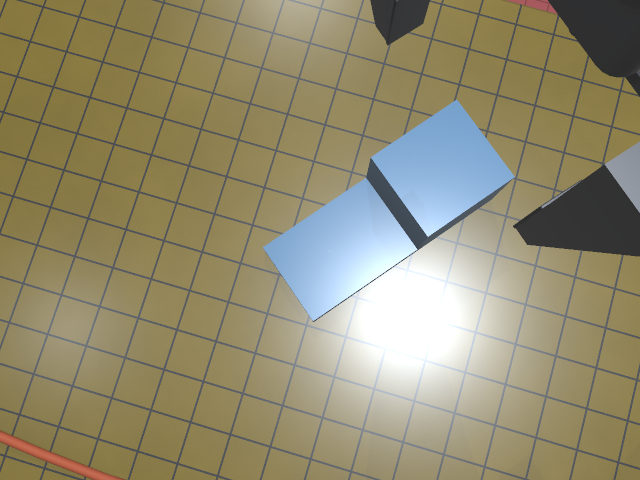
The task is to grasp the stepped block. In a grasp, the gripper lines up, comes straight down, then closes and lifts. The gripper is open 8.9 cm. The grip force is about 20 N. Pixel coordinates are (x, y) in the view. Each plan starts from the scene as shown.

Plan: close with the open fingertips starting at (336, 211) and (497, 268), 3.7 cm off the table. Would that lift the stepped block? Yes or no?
No

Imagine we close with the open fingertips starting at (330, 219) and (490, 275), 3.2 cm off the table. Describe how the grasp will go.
It slips out as the fingers close.

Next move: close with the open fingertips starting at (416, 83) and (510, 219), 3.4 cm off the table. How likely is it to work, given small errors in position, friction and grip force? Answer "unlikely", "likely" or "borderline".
likely

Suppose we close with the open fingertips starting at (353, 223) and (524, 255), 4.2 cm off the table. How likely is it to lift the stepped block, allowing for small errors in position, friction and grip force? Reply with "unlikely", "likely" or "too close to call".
unlikely

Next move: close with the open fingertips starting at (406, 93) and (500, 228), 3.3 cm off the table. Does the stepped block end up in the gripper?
Yes.

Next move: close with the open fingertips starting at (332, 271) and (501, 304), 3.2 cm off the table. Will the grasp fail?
Yes.

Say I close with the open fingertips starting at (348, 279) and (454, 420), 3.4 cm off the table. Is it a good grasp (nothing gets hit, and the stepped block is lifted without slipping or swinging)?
No.

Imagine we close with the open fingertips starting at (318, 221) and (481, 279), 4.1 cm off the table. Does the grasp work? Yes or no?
No

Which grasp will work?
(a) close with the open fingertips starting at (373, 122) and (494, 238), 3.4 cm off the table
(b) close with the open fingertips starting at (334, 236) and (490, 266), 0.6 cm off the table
(a)

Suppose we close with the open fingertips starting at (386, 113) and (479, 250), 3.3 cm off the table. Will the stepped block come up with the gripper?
Yes.
